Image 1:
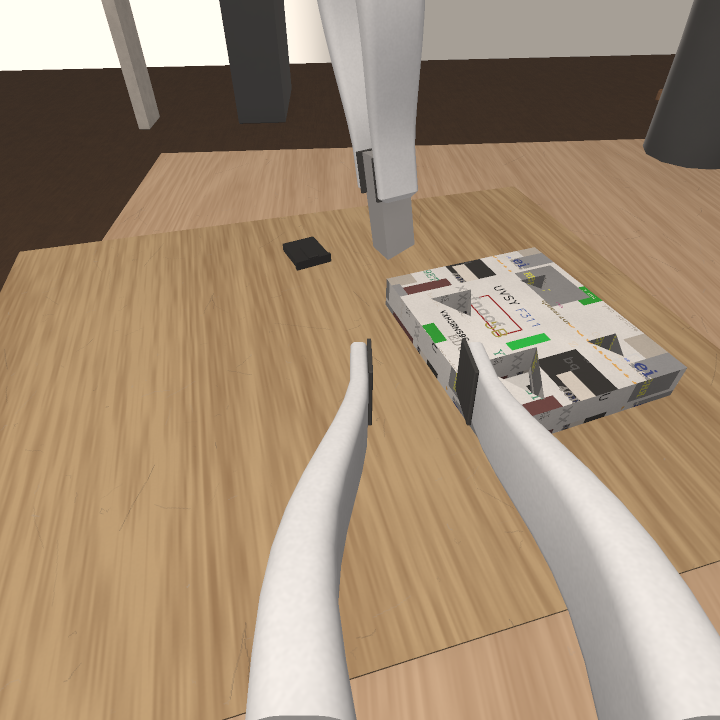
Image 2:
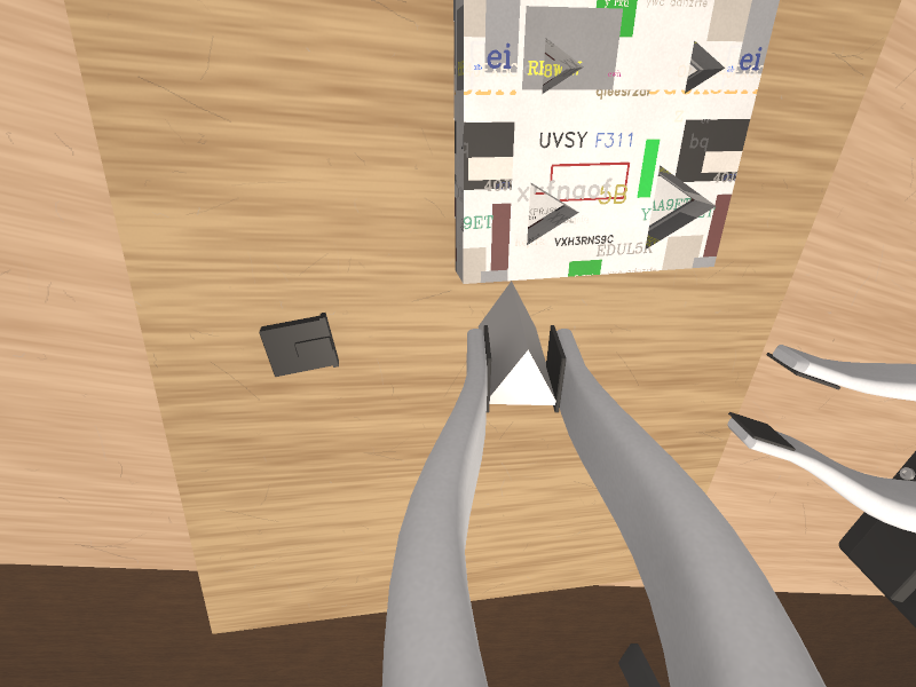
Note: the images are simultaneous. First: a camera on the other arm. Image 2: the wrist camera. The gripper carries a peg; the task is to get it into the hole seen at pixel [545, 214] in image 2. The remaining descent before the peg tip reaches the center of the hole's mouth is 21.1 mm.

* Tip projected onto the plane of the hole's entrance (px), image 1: (390, 291)
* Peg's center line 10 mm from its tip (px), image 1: (389, 227)
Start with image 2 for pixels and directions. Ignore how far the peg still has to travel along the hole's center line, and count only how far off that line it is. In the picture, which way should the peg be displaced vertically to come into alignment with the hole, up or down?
Up
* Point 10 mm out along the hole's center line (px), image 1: (460, 282)
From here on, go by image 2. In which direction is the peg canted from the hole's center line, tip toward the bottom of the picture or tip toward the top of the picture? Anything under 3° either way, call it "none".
Up
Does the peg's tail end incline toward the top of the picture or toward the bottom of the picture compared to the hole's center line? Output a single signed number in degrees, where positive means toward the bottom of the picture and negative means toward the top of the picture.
4
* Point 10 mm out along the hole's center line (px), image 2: (556, 220)
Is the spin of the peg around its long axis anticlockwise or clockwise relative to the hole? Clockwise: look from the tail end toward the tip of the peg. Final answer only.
Clockwise
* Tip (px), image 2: (508, 312)
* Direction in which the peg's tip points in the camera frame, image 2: [0.00, -0.52, 0.86]
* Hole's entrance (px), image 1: (457, 301)
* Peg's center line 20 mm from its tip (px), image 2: (515, 345)
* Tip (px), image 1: (391, 250)
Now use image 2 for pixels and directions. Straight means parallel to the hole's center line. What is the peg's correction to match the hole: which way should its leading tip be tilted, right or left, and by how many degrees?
Left, 11 degrees
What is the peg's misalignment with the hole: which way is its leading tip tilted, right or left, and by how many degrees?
Right, 11 degrees
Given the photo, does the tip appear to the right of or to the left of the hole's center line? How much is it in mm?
17.7 mm left
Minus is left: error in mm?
-17.7 mm
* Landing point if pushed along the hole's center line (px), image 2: (491, 288)
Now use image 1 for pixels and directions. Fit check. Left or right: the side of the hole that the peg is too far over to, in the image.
Left
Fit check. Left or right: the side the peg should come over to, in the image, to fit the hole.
Right
